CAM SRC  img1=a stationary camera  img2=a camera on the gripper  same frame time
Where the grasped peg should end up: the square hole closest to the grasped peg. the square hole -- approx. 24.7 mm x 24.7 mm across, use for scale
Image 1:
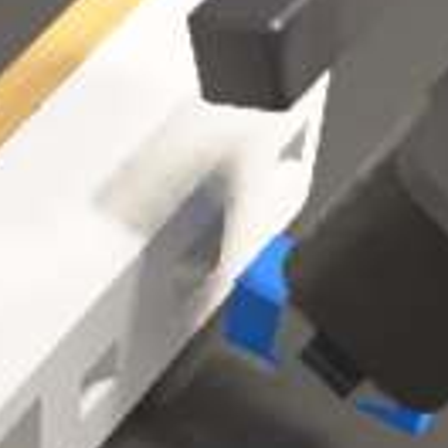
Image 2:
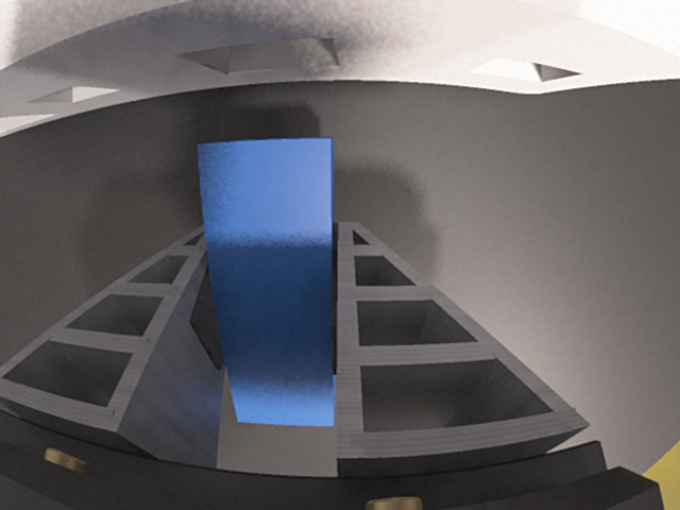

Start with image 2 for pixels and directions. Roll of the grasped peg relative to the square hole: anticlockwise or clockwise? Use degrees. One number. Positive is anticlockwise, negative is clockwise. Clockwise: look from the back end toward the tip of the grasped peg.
-3
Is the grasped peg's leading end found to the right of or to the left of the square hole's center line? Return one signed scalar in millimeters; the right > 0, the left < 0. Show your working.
Tip at (274, 138), square hole at (268, 59)
Gap along the axis ≈ 15.4 mm
Pushed straight in, it lands at (273, 58)
Its miss has a component of 4.6 px to the right
Scale that way ≈ 5.4 px/mm
Offset = 4.6 / 5.4 = 0.9 mm
=> 0.9
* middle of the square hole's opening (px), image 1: (198, 264)
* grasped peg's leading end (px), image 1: (248, 286)
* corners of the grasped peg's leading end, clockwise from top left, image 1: (274, 233), (264, 291), (223, 338), (232, 281)
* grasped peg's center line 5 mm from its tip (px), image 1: (264, 294)
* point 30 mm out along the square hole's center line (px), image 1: (293, 312)
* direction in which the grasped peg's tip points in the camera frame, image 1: [-0.83, -0.49, 0.28]
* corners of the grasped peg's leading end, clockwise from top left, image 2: (197, 144), (234, 140), (333, 137), (330, 138)
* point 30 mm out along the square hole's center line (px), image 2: (272, 214)
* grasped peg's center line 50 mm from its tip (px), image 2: (287, 364)
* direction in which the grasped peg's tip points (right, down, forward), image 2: [0.00, -0.94, -0.33]
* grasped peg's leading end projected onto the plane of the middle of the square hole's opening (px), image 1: (200, 262)
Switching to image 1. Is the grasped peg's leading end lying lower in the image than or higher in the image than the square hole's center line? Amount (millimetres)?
higher, 0.7 mm
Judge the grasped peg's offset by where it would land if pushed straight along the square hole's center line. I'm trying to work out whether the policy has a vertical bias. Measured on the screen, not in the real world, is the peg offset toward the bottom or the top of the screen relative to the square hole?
Top
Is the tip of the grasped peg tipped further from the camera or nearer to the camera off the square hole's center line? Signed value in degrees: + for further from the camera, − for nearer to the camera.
0
